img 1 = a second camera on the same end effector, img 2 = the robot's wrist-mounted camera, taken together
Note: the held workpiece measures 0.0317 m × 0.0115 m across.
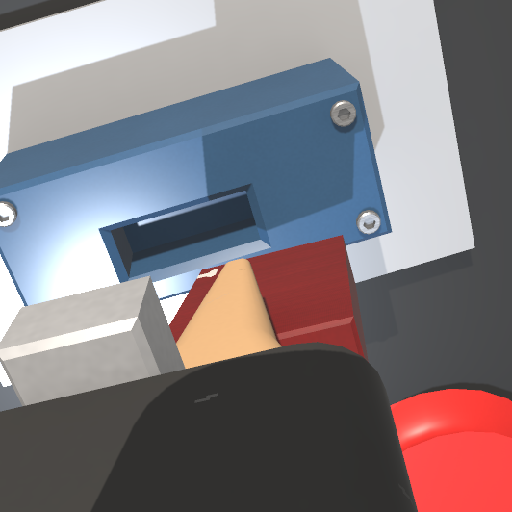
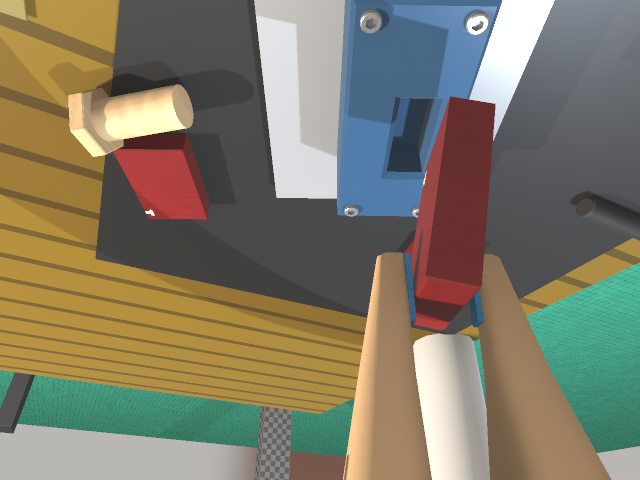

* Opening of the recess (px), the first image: (186, 238)
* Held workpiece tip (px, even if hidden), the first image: (278, 276)
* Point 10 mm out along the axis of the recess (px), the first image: (186, 255)
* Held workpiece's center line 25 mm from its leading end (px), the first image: (270, 315)
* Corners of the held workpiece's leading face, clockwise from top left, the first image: (206, 271), (340, 237), (351, 281), (218, 313)
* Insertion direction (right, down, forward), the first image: [-0.10, -0.37, 0.92]
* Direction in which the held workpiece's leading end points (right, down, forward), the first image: [0.08, -0.21, 0.97]
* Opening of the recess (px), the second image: (412, 142)
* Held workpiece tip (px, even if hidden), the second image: (456, 138)
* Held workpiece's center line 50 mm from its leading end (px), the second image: (436, 300)
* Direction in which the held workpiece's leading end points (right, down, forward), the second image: [0.23, -0.87, 0.44]
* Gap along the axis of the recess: 17.8 mm
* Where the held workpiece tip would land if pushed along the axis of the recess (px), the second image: (447, 98)
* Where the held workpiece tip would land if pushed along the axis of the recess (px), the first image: (269, 243)
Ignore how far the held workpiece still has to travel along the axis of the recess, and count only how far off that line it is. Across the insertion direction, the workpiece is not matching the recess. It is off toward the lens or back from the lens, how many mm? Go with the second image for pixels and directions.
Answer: Toward the lens, 15.0 mm.
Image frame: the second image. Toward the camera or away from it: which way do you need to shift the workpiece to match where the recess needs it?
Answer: Away
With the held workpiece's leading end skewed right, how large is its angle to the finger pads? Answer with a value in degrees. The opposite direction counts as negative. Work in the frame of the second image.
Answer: +12
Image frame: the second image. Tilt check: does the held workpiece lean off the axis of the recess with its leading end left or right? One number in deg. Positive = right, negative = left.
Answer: +14
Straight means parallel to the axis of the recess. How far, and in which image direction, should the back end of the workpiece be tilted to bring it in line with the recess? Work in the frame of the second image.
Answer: 14° to the right
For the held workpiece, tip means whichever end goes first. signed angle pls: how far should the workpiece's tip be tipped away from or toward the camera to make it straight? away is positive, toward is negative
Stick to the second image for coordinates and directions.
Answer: +3°
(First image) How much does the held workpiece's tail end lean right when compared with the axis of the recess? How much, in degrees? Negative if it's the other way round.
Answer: -9
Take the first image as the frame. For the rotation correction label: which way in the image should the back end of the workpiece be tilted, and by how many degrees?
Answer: Right, 9°
